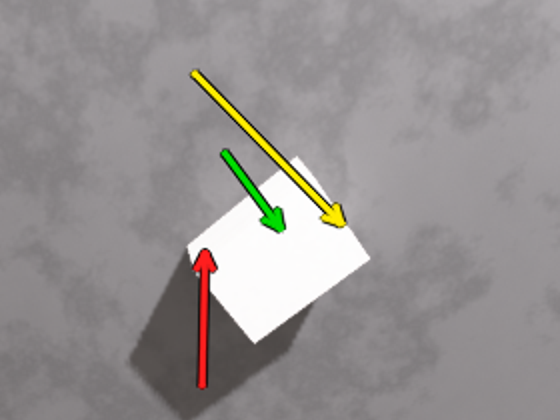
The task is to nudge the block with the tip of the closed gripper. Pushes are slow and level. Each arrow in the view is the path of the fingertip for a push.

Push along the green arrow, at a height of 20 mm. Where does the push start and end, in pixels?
From (224, 153) to (280, 228)

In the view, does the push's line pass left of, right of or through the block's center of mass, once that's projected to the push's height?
Right of it

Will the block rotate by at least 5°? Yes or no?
Yes
